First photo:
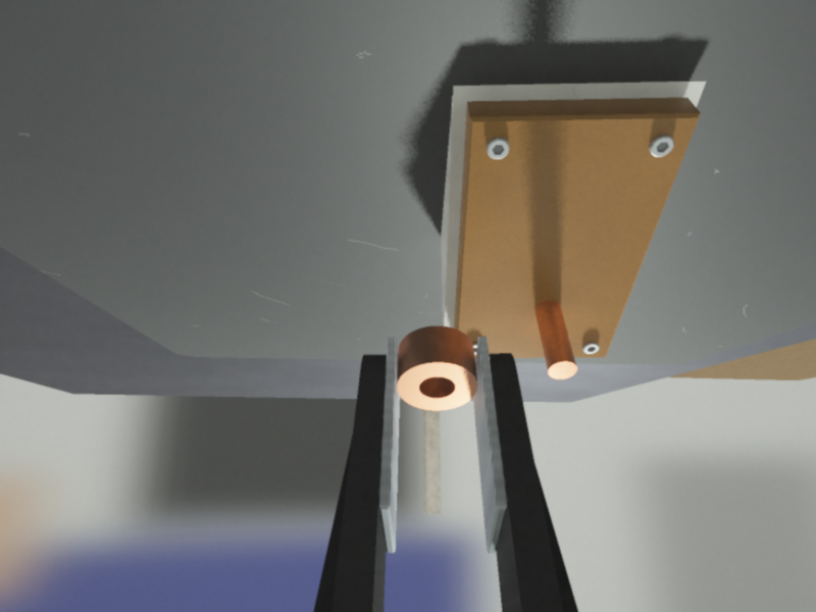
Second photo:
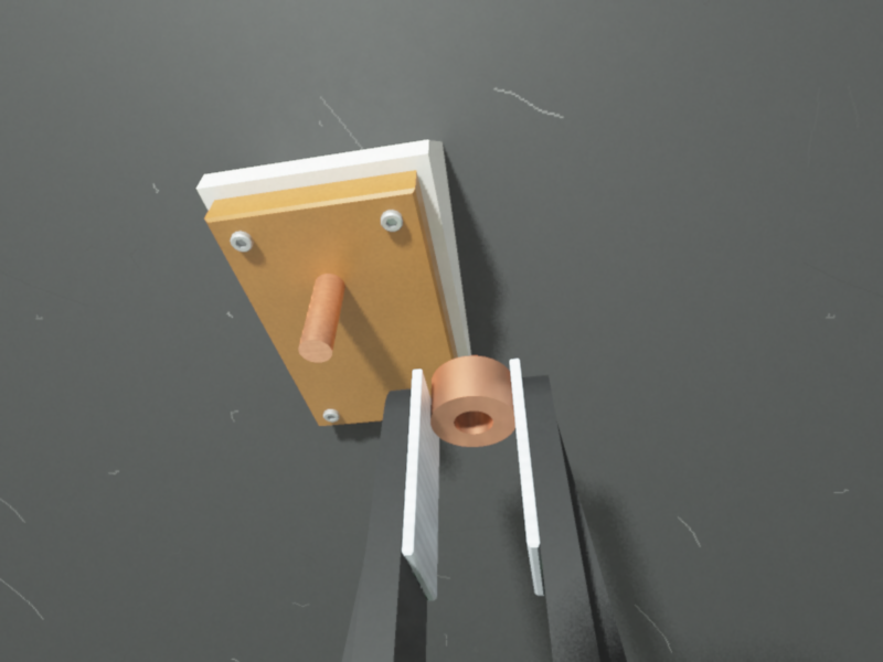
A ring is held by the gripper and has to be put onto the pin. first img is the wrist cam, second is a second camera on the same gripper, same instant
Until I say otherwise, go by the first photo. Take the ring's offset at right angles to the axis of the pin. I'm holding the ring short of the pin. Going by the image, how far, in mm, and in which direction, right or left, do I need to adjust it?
25.5 mm, right

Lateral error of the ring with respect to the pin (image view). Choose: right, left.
Left

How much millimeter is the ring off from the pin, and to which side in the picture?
25.5 mm to the left

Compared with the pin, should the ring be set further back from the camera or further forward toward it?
Further back

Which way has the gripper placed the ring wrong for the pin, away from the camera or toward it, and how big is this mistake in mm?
Toward the camera, 15.4 mm.

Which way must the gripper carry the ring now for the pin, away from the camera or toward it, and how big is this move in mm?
Away from the camera, 15.4 mm.
